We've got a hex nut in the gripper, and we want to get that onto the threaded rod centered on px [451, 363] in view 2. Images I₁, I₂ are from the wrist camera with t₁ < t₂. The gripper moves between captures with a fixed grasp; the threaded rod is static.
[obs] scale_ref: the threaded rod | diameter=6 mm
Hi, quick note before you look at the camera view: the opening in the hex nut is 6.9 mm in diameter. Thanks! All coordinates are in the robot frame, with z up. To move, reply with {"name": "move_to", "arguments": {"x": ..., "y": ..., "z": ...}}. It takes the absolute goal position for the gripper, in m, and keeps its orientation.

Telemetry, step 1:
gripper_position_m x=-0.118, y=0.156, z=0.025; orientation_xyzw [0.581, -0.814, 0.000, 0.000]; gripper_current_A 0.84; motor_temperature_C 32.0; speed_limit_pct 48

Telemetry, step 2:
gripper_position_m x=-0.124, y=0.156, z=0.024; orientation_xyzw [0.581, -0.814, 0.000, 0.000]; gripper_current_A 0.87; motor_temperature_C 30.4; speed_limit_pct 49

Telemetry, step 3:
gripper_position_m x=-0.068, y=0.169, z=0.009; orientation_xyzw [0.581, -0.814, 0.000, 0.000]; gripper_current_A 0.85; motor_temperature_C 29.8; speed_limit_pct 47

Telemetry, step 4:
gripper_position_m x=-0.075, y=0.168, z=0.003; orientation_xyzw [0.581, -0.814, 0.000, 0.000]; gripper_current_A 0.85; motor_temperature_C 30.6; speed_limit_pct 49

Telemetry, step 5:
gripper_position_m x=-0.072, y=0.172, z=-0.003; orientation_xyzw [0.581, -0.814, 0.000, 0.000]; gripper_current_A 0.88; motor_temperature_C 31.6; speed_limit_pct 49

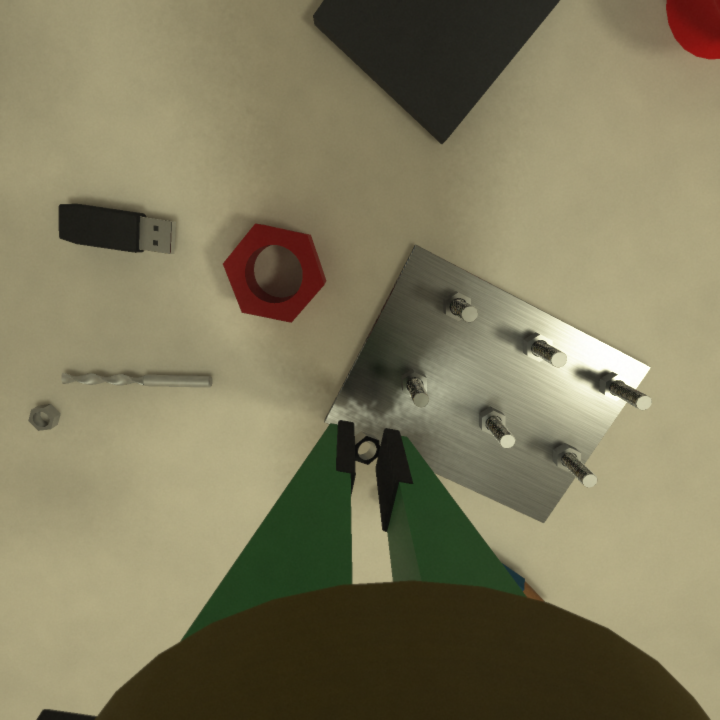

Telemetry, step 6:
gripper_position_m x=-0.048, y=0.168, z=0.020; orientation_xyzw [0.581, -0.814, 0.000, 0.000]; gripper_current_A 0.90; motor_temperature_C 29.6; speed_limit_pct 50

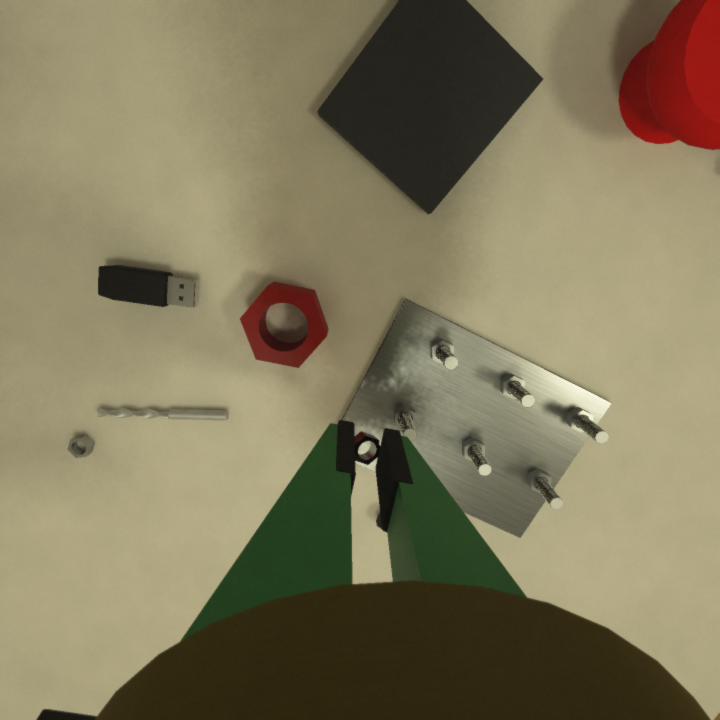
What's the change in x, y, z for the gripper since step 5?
x=0.024, y=-0.004, z=0.023
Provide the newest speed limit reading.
50%
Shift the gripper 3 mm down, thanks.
{"name": "move_to", "arguments": {"x": -0.048, "y": 0.168, "z": 0.017}}
